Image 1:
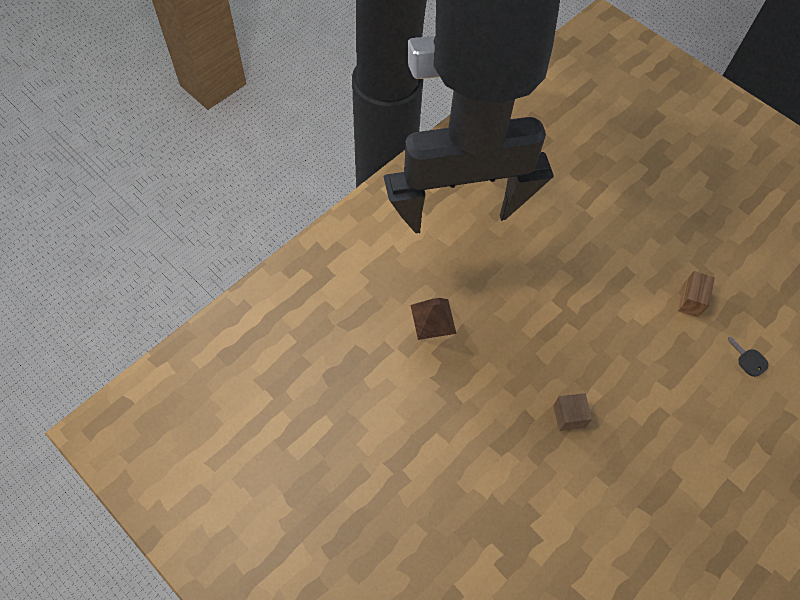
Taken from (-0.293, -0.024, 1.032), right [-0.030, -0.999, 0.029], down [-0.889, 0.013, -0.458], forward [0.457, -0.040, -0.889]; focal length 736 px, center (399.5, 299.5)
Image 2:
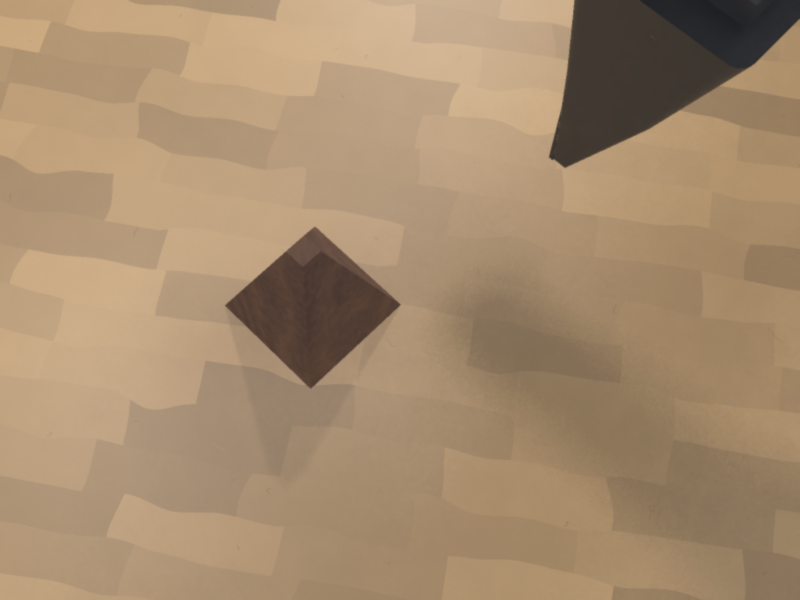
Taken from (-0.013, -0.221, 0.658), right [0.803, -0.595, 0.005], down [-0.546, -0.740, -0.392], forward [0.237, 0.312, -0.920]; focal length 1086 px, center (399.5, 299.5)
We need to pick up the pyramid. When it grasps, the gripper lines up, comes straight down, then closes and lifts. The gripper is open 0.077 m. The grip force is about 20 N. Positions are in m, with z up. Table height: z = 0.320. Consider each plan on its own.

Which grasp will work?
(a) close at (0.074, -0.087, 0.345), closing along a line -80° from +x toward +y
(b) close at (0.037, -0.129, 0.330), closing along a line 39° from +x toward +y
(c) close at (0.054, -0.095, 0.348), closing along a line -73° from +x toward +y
(c)

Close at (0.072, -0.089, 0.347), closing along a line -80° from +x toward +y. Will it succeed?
No.

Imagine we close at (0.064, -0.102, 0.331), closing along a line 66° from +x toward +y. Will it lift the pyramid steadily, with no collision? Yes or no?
No

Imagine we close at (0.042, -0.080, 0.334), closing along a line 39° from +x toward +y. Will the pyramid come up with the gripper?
No

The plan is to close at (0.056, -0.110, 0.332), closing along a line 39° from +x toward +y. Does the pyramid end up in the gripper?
No.

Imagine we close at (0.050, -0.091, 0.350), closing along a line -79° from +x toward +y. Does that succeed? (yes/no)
yes
